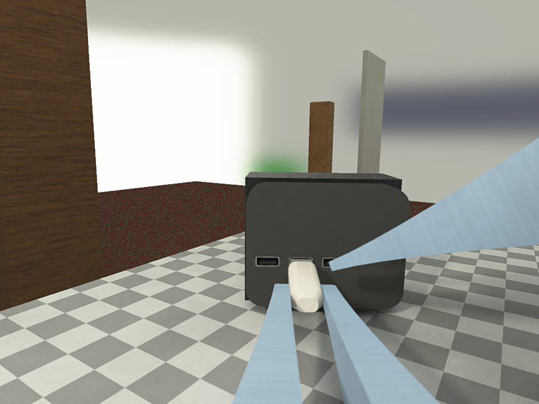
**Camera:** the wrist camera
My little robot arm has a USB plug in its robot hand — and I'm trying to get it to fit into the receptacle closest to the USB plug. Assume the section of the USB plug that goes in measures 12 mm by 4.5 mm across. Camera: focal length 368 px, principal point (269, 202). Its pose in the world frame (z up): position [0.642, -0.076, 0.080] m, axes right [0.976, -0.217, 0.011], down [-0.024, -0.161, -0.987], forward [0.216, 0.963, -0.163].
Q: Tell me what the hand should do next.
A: It's lined up and straight, so slide it straight in.
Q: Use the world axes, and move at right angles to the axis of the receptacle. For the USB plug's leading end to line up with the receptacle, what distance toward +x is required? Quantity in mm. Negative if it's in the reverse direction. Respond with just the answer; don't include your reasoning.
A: 0.0
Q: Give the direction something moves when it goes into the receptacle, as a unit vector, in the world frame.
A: [0.24, 0.97, 0.00]
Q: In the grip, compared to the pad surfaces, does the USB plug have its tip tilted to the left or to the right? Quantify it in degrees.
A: 0 degrees
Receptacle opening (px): (300, 262)
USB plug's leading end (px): (300, 262)
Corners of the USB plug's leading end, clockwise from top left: (290, 258), (311, 259), (311, 267), (290, 266)
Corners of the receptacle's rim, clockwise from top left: (289, 257), (311, 258), (311, 266), (289, 266)
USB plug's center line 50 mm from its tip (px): (307, 302)
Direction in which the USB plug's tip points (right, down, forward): [0.03, -0.17, 0.98]
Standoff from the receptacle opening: 1.4 mm
